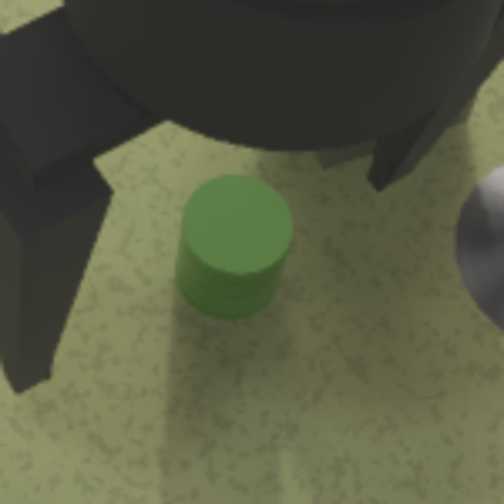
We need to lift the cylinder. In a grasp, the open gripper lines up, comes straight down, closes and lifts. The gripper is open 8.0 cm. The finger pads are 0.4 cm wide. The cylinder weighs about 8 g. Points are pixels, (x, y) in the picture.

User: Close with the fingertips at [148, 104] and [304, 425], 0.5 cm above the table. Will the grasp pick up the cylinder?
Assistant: Yes.
